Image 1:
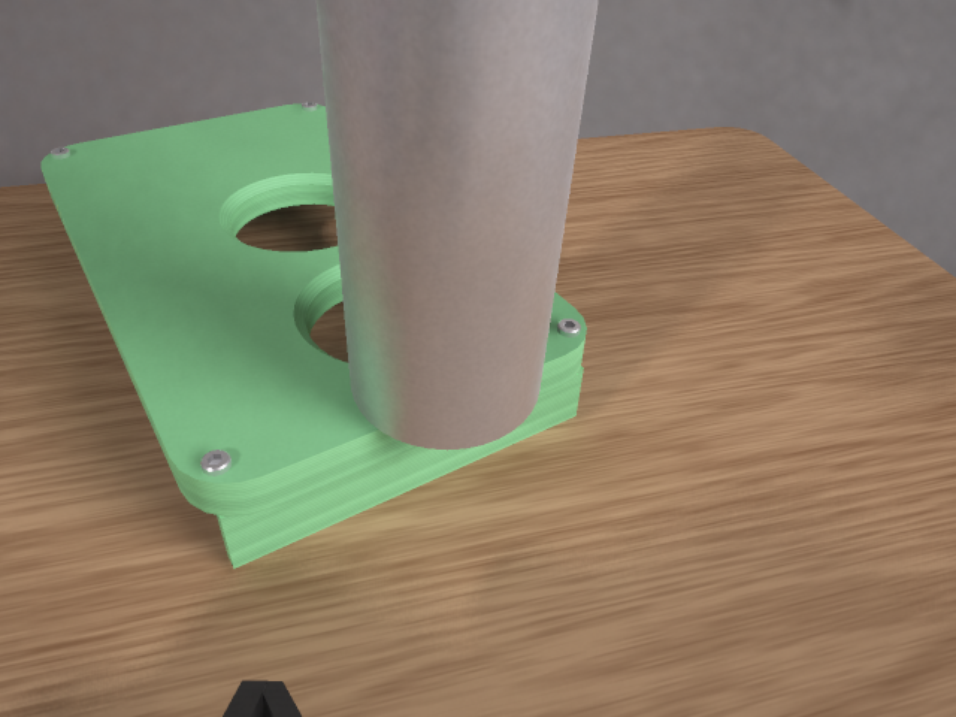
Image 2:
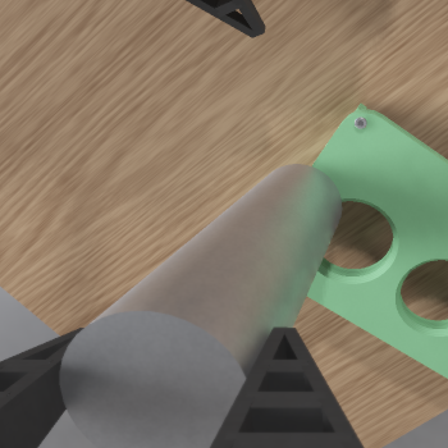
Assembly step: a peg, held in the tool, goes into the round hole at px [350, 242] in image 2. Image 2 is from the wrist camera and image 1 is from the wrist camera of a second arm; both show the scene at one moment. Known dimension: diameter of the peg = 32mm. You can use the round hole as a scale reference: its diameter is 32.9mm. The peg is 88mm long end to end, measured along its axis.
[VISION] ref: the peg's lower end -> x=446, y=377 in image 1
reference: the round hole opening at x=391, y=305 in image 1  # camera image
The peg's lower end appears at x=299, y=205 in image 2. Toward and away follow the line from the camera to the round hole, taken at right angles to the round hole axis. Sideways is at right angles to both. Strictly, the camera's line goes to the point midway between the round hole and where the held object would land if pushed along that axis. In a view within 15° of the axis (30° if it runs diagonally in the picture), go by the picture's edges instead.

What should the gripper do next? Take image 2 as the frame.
Swing the peg's back end 3° right and 2° farther from the camera, pivoting on its tip. Move the peg 23.0 mm right and 8.4 mm farther from the camera. Then guide it straight in.
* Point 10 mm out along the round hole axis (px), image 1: x=389, y=261
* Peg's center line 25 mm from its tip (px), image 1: x=449, y=255
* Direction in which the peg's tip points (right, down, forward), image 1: [-0.05, 0.73, 0.68]
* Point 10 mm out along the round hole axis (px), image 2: x=348, y=256
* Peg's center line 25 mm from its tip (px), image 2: x=278, y=233
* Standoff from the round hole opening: 1.2 mm
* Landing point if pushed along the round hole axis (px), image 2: x=300, y=204
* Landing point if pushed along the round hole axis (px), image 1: x=445, y=382
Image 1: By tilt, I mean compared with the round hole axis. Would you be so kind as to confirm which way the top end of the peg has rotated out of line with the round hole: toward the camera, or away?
Toward
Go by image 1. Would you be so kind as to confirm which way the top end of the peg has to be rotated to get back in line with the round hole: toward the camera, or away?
Away
